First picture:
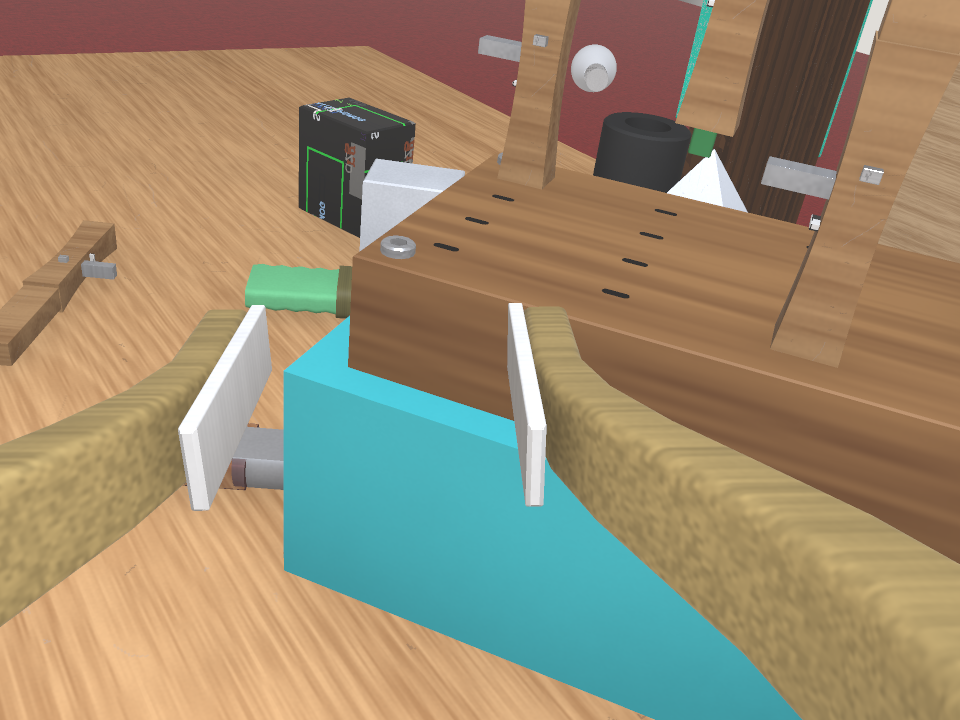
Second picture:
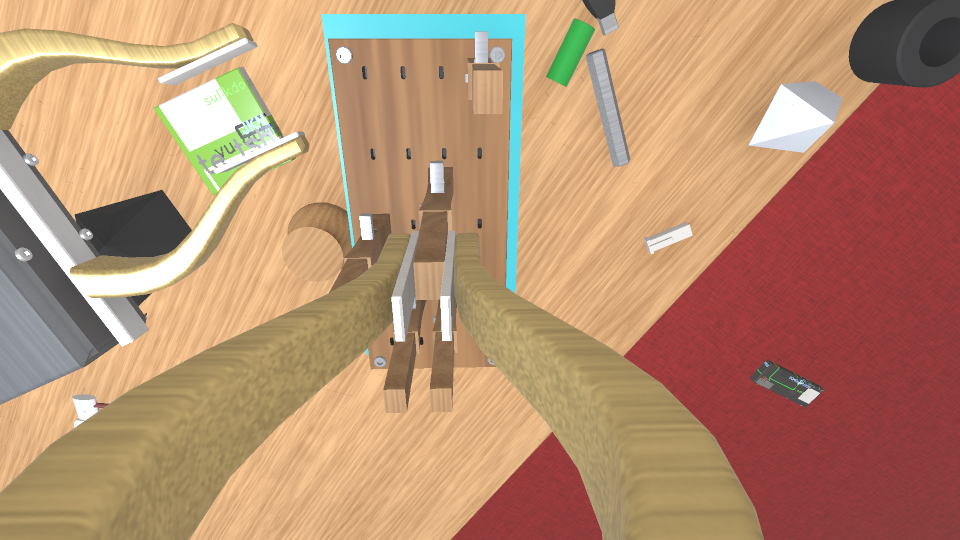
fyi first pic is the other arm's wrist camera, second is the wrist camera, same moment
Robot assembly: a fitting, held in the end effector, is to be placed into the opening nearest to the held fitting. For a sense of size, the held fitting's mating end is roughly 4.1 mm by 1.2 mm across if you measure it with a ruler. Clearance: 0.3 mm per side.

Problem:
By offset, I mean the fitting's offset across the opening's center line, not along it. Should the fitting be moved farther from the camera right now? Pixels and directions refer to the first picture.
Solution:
Yes

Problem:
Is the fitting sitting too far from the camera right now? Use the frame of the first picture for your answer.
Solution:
No

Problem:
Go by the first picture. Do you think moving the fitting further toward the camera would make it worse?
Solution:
Yes

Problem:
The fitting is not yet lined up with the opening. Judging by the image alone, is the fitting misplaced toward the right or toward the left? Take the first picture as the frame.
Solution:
Toward the right
